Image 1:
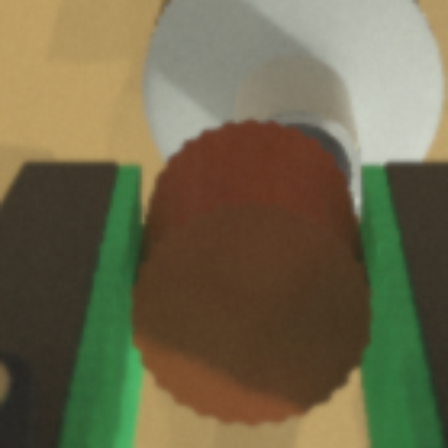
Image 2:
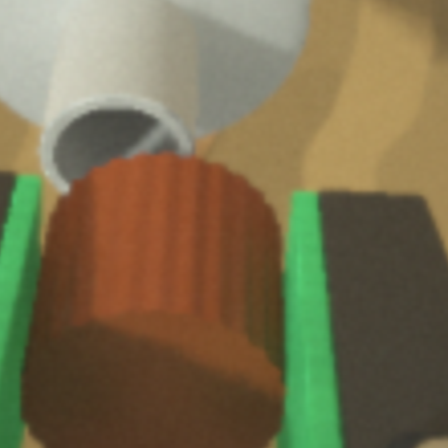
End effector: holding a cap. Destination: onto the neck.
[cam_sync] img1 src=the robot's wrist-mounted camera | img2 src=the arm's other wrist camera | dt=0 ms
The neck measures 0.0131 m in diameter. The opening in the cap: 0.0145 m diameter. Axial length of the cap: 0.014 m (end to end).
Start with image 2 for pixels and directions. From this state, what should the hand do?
Move the cap 4.3 mm left. Then guide it straight on.
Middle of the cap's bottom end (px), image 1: (251, 216)
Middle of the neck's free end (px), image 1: (296, 175)
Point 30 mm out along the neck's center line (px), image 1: (309, 407)
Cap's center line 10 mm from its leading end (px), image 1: (251, 286)
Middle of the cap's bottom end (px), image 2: (164, 240)
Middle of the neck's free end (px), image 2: (117, 156)
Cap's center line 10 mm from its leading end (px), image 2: (156, 356)
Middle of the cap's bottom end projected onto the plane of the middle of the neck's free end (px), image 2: (168, 162)
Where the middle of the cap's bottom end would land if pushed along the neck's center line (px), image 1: (252, 170)

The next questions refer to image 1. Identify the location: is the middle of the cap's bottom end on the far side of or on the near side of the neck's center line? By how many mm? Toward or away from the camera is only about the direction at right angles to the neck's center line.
Near side, 0.5 mm
